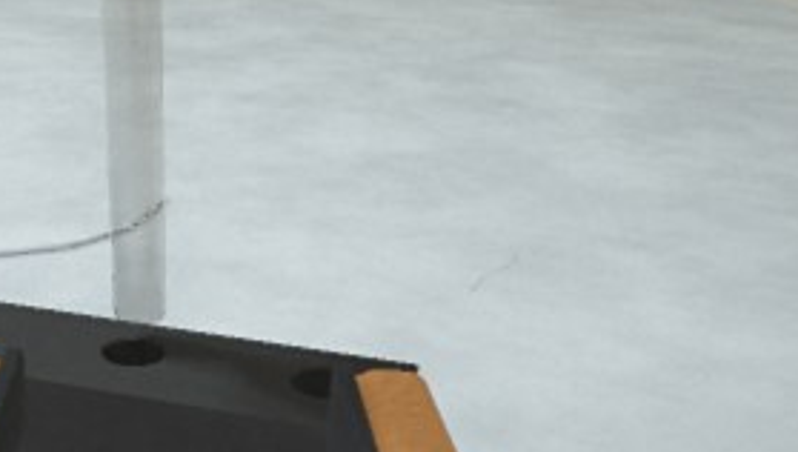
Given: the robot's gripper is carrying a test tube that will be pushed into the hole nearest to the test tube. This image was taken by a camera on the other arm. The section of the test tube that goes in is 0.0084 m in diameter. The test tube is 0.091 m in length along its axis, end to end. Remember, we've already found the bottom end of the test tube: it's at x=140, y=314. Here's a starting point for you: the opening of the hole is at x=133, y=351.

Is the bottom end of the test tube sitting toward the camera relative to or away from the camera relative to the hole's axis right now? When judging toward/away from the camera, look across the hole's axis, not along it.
Away
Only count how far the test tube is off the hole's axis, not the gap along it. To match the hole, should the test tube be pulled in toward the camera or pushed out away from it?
Pulled in
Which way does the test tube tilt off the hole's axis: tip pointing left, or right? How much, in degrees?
Right, 2°
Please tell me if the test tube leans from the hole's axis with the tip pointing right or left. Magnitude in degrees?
Right, 2°
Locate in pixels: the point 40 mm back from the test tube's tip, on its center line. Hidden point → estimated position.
x=133, y=58
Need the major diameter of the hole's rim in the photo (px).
62 px
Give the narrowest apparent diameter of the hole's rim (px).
27 px
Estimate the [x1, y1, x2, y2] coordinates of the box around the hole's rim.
[102, 337, 164, 365]
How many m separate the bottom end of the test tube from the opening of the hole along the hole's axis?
0.005 m
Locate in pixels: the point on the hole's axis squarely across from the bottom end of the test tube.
x=133, y=321
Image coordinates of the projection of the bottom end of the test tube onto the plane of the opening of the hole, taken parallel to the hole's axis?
x=139, y=344
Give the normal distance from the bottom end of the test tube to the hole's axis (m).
0.003 m
